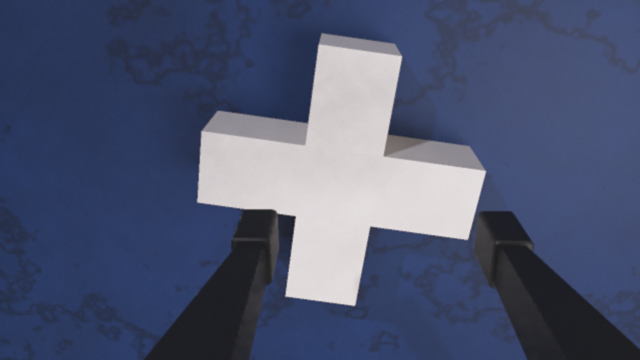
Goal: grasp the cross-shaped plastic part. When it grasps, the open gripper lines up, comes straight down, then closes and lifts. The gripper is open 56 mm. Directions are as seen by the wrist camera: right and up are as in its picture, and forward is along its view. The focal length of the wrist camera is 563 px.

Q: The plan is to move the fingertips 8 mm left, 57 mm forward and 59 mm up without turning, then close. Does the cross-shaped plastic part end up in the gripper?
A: Yes.

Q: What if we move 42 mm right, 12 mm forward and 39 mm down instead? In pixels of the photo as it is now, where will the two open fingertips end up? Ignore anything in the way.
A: (418, 354) and (603, 357)

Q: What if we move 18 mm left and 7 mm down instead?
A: (214, 256) and (411, 258)

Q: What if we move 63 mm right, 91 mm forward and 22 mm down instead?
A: (432, 261) and (559, 262)
